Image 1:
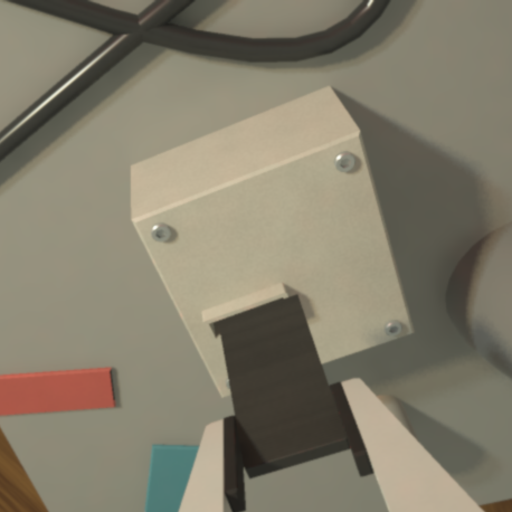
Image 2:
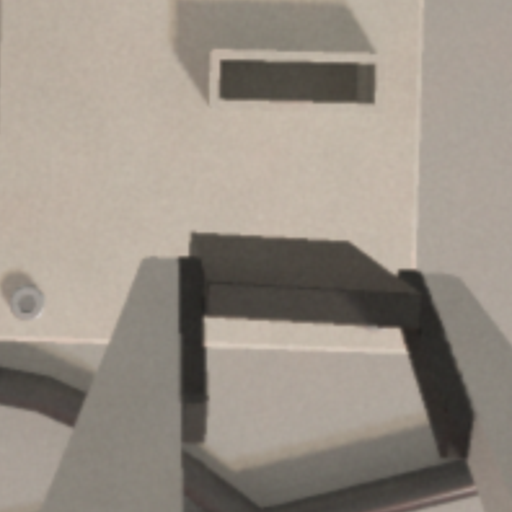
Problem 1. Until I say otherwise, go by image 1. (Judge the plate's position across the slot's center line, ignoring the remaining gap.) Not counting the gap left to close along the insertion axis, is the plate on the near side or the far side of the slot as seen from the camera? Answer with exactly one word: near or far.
near
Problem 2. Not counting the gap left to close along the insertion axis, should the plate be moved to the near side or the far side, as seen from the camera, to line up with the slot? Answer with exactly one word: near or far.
far
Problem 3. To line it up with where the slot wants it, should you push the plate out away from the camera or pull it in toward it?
Push out
